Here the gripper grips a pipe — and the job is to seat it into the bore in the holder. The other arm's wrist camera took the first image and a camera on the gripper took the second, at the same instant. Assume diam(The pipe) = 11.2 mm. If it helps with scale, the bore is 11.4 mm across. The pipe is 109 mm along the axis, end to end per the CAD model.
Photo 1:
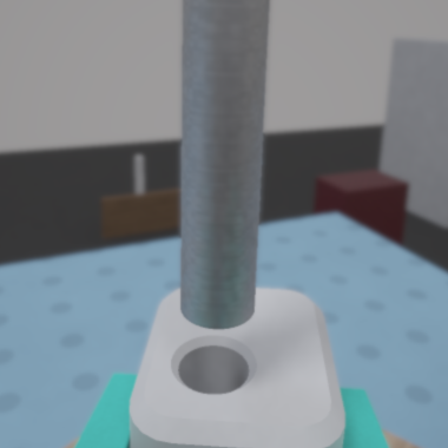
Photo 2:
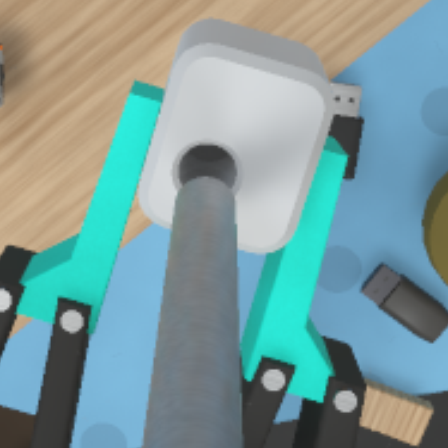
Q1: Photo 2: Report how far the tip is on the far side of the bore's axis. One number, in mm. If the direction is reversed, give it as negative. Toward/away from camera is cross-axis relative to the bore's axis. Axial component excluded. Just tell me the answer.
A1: 2.1
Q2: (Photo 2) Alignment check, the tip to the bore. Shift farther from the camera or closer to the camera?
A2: Closer
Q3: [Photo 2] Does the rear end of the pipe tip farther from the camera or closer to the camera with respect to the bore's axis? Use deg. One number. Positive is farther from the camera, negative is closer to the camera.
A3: -1
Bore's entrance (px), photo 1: [213, 362]
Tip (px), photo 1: [217, 306]
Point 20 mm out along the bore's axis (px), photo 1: [217, 250]
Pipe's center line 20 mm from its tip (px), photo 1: [221, 181]
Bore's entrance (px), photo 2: [207, 173]
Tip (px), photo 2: [205, 206]
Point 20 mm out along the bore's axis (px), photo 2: [205, 211]
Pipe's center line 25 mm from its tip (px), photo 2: [202, 260]
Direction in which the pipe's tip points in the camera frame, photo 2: [0.06, -0.17, 0.98]
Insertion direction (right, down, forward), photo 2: [0.06, -0.18, 0.98]
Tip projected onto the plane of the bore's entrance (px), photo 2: [206, 184]
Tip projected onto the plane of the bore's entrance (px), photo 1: [215, 371]
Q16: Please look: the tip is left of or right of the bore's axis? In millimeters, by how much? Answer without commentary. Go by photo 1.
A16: 0.3 mm right
